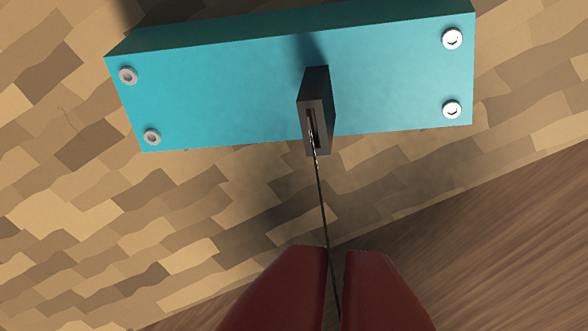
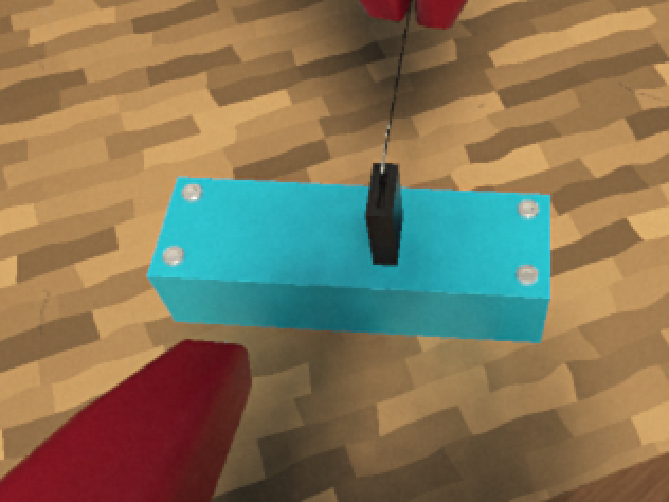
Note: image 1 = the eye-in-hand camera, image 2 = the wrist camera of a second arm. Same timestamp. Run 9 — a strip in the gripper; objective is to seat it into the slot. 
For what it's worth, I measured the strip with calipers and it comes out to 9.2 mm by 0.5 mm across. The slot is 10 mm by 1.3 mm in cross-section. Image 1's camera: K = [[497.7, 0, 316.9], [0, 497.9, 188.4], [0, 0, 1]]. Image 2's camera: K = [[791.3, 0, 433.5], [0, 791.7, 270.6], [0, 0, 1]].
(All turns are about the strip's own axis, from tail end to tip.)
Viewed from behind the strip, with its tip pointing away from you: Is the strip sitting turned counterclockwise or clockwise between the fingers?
Counterclockwise

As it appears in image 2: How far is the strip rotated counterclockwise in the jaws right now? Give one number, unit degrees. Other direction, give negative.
+11
